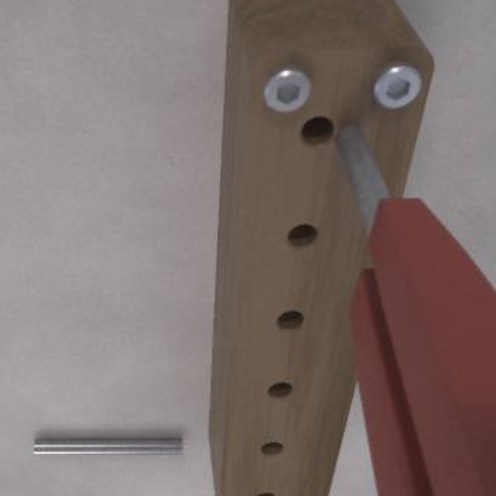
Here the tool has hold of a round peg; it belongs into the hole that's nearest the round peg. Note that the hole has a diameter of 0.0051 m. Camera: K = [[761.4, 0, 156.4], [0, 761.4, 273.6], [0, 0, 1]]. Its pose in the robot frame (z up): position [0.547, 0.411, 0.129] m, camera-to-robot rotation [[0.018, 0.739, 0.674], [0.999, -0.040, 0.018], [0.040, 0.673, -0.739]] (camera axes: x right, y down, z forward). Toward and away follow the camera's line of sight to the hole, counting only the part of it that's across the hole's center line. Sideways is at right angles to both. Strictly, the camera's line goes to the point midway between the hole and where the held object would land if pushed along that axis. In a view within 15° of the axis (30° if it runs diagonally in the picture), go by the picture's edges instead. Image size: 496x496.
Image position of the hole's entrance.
[318, 132]
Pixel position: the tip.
[349, 139]
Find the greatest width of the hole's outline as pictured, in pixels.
34
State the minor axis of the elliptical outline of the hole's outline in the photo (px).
27
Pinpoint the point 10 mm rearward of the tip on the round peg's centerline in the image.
[364, 180]
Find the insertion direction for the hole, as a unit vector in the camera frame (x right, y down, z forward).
[-0.04, -0.67, 0.74]
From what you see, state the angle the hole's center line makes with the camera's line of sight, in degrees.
35
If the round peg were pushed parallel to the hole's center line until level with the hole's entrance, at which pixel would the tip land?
[346, 131]
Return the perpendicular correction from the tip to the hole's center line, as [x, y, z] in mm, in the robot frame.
[0.0, -4.3, 0.0]
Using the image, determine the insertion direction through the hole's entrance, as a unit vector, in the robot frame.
[0.00, 0.00, -1.00]
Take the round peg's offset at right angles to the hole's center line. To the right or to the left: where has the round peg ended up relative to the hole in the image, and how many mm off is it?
To the right, 4 mm
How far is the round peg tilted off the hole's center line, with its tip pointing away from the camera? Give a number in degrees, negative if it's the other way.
-4
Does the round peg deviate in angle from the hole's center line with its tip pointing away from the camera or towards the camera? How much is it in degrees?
4° towards
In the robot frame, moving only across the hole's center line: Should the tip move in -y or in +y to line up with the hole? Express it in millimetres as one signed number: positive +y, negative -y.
-4
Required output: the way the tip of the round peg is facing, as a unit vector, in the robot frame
[-0.06, -0.01, -1.00]
